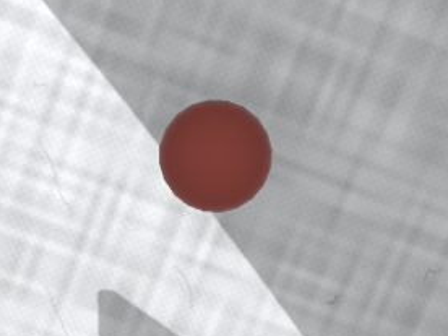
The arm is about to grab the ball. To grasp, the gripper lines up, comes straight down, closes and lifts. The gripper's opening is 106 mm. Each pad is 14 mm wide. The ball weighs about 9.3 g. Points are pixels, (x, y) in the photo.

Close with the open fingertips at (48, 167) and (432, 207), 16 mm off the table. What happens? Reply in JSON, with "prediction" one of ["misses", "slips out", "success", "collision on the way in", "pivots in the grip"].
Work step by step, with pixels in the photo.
Way in: clear.
The fingers overlap it by 15 mm from their tips.
Width at the pads: 30 mm
Once gripped, the pads press on it about 10° from head-on.
Weight: about 9.3 g
Center of mass: (215, 155), 8 mm horizontally from the middle of where it's gripped
The pads can hold that.
Answer: {"prediction": "success"}
